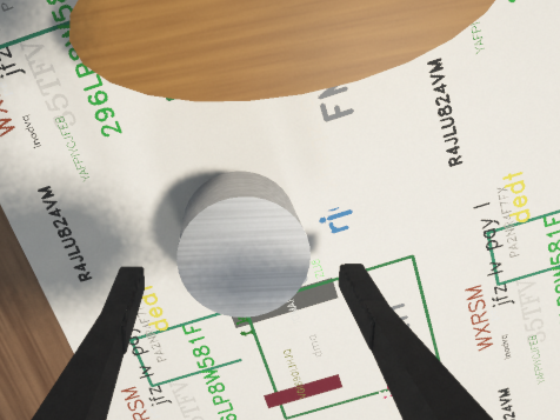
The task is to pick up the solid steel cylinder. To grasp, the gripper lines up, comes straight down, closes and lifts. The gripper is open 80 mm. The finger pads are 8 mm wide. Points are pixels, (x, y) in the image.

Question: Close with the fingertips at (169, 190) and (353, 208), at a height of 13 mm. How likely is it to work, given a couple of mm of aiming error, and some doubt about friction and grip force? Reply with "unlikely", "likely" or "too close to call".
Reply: too close to call
